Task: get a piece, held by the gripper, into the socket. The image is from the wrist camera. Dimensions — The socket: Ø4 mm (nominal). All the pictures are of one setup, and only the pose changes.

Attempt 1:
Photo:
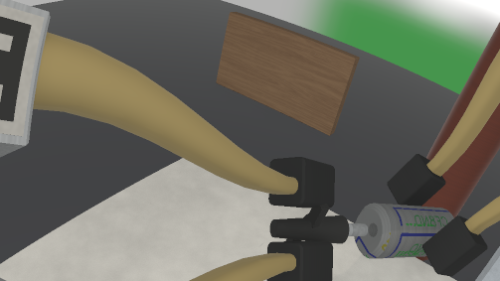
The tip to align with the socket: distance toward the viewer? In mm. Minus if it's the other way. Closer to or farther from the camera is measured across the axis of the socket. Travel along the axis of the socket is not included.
0.0

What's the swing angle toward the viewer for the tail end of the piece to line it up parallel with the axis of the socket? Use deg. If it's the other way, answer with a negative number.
0.0

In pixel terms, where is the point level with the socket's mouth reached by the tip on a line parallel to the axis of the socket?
(372, 230)

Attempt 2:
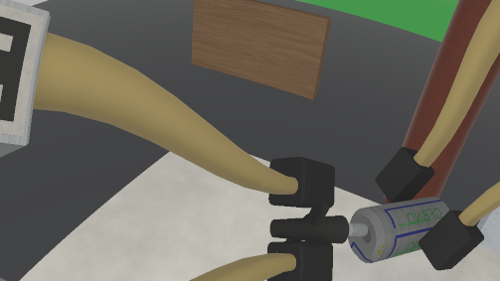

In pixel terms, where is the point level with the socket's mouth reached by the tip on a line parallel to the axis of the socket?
(365, 229)

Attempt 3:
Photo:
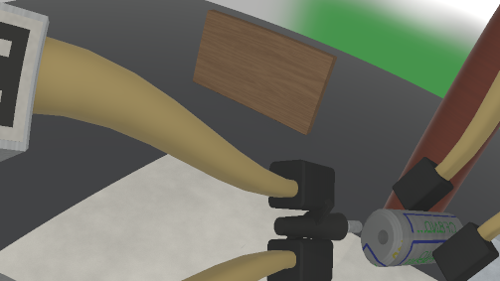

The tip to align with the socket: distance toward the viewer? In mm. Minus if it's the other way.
+9.0

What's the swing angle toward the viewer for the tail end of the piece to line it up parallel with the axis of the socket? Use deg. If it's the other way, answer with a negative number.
-6.6

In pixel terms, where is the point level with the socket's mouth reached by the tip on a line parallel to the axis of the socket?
(360, 226)

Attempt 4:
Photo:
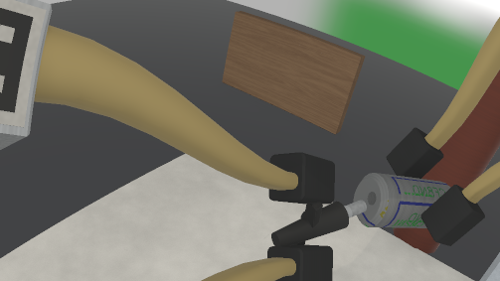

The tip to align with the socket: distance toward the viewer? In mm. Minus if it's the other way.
-2.8

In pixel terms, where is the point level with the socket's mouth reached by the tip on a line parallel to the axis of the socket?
(377, 206)

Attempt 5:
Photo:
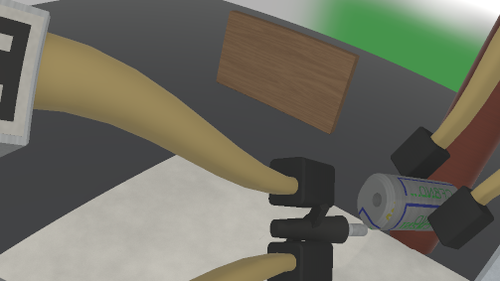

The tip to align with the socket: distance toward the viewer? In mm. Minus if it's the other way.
+2.6

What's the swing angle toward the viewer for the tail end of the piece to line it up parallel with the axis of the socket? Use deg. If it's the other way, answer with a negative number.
0.0

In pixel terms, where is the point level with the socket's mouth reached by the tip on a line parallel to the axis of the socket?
(369, 230)

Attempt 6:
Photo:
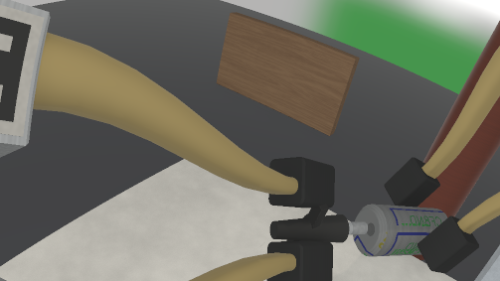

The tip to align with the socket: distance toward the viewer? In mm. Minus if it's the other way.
-6.0

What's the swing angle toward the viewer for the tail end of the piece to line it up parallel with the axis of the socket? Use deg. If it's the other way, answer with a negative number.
+0.1

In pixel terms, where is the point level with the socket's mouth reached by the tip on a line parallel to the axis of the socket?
(383, 228)

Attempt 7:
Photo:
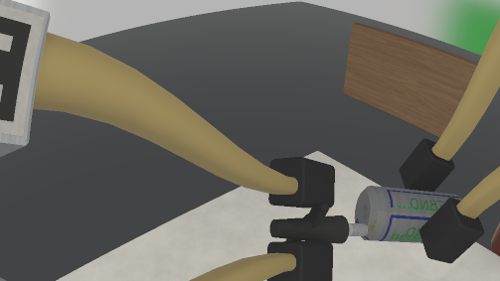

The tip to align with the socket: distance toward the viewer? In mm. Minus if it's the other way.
-3.8

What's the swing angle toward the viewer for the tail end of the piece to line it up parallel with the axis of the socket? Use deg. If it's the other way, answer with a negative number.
-18.7

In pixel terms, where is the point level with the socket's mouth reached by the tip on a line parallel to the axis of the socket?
(368, 230)

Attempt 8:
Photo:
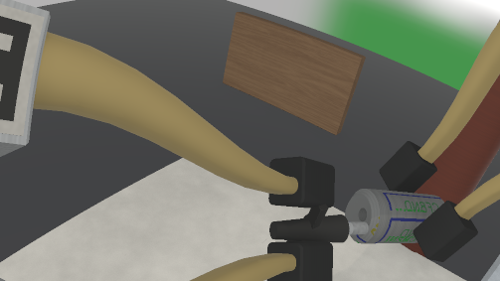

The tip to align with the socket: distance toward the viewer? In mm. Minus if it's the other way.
-3.1

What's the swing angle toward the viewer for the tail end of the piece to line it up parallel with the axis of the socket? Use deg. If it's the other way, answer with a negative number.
-0.1

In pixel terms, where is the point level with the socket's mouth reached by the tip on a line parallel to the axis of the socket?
(368, 228)
